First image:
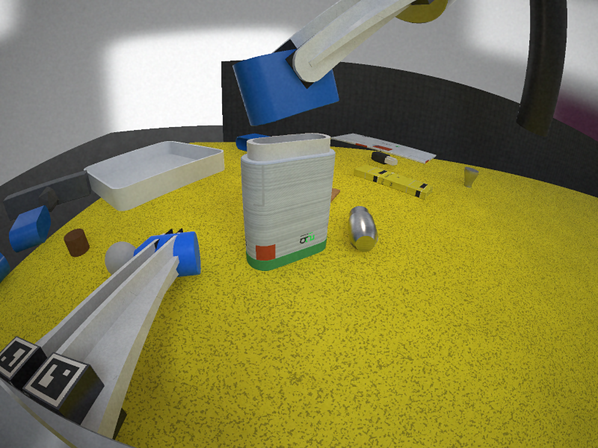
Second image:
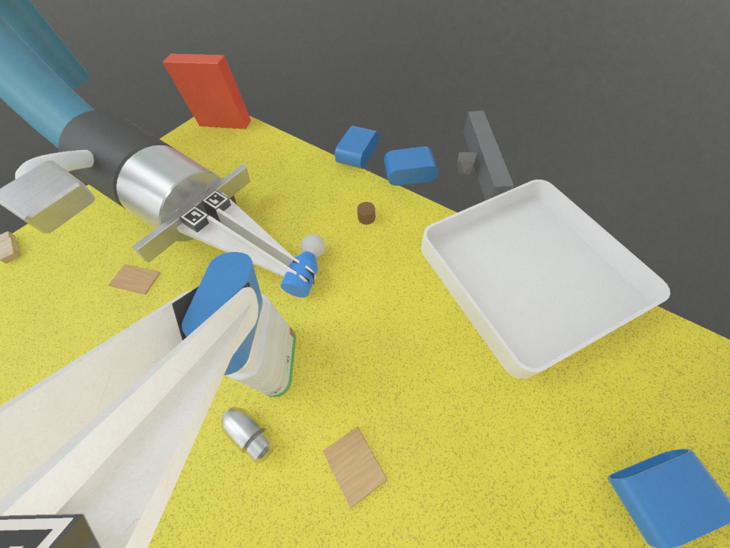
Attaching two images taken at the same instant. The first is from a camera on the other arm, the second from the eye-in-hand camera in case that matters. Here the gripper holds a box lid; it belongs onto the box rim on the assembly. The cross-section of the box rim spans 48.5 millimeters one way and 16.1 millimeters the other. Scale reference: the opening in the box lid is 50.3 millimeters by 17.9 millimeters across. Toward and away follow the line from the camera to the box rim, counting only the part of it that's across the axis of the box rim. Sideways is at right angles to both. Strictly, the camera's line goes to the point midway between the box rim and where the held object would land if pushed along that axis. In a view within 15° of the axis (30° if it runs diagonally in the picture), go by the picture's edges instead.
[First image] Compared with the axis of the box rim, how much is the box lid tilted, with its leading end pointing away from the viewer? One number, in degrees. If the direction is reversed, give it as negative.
+1
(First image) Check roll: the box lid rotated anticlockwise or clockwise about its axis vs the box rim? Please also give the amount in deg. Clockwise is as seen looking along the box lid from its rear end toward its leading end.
anticlockwise, 1°
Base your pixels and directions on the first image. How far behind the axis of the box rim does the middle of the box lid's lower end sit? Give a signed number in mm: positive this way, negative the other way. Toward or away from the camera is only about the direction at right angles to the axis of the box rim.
+5.9
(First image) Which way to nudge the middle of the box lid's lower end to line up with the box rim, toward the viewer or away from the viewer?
toward
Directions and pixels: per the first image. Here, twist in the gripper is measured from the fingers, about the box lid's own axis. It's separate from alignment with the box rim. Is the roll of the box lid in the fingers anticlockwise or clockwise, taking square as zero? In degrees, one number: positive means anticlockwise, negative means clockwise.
+1
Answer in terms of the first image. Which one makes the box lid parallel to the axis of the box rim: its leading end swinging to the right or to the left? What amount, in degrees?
left, 16°
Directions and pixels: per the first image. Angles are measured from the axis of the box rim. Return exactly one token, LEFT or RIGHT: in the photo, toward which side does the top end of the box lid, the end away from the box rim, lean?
LEFT
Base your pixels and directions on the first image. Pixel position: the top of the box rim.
(291, 138)
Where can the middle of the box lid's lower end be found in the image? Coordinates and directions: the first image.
(297, 111)
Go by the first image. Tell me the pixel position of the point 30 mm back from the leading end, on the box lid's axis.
(283, 57)
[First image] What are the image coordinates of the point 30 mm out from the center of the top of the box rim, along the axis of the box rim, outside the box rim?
(292, 81)
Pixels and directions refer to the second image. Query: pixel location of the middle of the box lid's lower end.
(236, 328)
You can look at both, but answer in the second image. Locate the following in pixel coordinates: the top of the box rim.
(242, 328)
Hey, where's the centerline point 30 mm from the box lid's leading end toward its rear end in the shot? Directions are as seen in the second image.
(221, 293)
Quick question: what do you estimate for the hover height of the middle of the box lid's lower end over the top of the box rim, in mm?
14.0 mm
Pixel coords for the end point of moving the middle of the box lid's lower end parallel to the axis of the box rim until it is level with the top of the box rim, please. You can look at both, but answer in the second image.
(246, 337)
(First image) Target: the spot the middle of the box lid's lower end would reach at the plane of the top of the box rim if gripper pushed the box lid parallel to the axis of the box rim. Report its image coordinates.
(296, 136)
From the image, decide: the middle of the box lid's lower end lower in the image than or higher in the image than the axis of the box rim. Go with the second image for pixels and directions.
lower
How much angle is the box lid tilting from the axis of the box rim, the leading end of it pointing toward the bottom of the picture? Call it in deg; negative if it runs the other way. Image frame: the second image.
+16
